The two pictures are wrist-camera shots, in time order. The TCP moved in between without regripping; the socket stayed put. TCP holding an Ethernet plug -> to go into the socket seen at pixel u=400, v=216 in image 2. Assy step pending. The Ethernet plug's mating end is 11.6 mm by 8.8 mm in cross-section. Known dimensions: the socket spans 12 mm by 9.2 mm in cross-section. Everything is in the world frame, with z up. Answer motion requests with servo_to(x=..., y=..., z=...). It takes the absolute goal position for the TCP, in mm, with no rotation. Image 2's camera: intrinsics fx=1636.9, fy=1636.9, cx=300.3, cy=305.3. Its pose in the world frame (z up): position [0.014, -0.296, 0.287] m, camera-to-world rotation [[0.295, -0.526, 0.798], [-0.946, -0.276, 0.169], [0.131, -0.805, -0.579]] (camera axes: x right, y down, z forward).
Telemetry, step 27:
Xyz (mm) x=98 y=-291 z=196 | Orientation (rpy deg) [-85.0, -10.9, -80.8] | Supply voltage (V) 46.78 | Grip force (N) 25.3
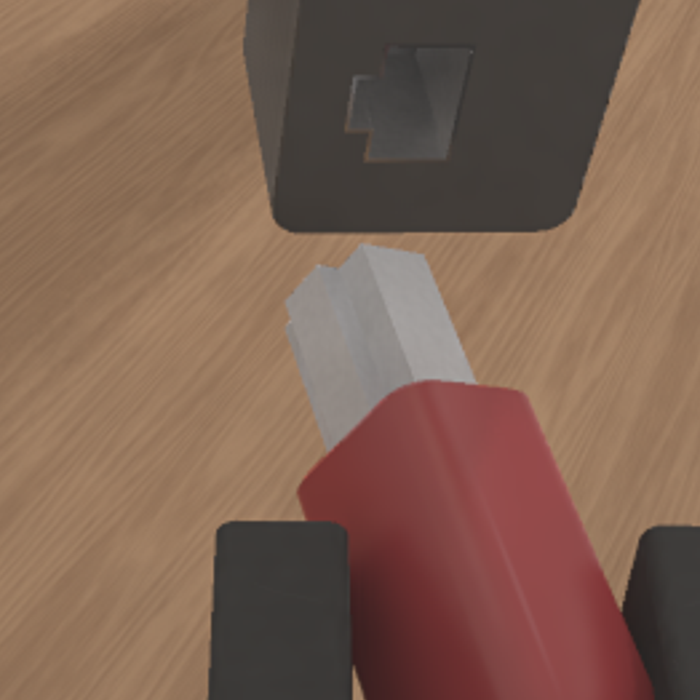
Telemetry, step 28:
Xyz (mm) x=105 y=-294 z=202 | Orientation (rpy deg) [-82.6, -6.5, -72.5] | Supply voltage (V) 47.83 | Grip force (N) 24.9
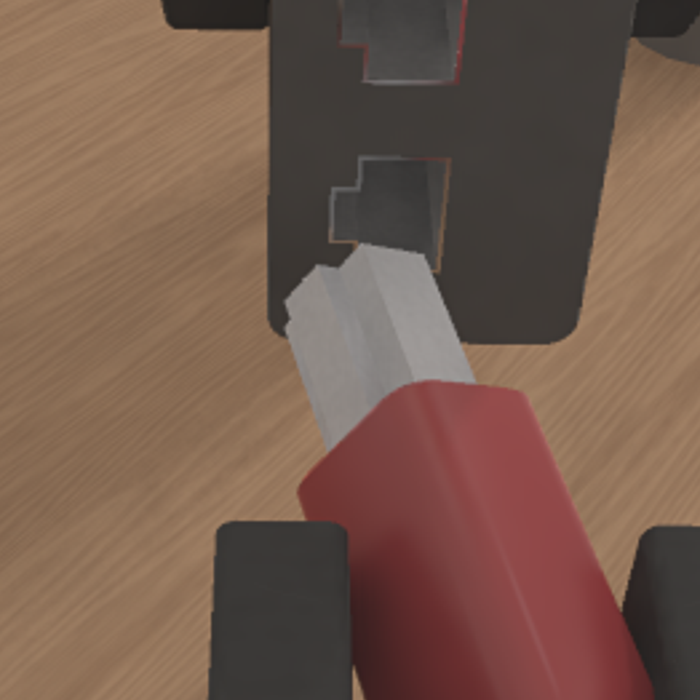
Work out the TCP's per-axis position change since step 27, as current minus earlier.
x=7 y=-3 z=6
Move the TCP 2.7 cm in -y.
servo_to(x=105, y=-321, z=202)
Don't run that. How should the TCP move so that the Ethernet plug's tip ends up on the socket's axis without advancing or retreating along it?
servo_to(x=106, y=-298, z=204)
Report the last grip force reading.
24.9 N
